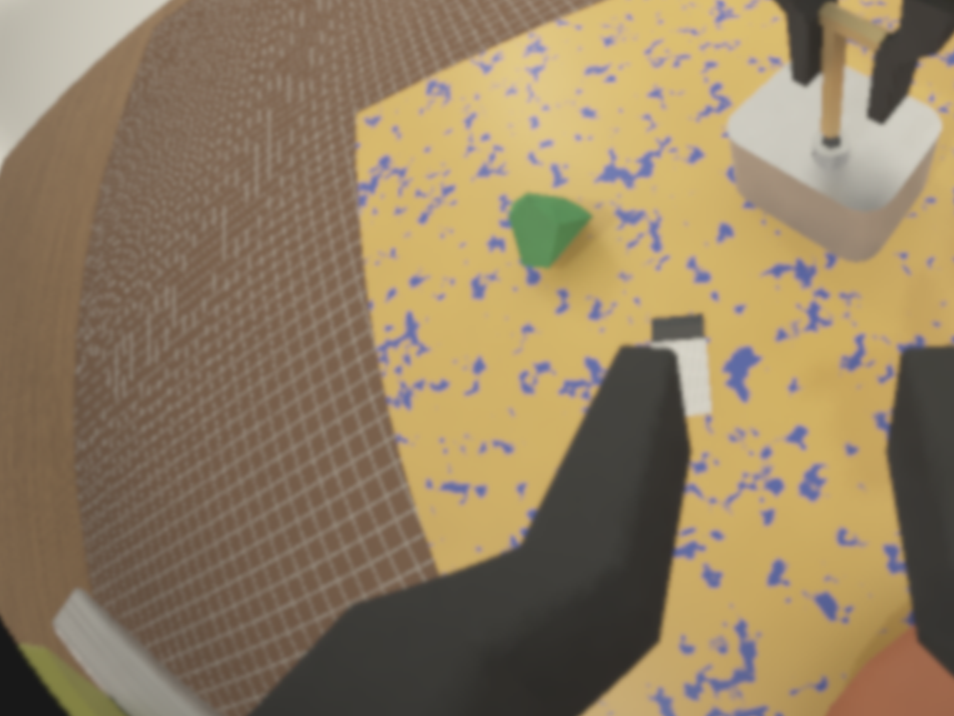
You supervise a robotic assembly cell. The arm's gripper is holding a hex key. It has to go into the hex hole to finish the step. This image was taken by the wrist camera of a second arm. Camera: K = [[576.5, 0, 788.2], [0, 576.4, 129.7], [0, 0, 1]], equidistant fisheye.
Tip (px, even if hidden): (830, 130)
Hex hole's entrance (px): (831, 141)
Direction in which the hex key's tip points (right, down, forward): [0.02, 0.66, 0.75]
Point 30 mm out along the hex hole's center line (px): (835, 77)
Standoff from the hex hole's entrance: 9 mm
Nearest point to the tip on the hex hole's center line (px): (832, 122)
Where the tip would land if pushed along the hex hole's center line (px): (829, 149)
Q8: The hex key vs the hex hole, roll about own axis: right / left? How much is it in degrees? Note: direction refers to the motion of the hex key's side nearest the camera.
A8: Unclear from this view: probably between 12 degrees left and 25 degrees right. I'd look again from closer, or from another side.
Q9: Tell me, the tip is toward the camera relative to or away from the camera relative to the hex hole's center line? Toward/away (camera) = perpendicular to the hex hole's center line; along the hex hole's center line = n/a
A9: Toward
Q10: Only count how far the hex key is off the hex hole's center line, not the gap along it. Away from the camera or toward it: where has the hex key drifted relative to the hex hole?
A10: Toward it
